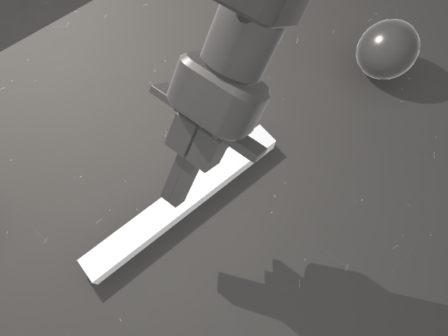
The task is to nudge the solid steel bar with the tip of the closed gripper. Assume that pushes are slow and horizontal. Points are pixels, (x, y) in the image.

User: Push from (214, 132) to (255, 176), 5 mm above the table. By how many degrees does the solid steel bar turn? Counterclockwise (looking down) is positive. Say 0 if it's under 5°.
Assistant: -20
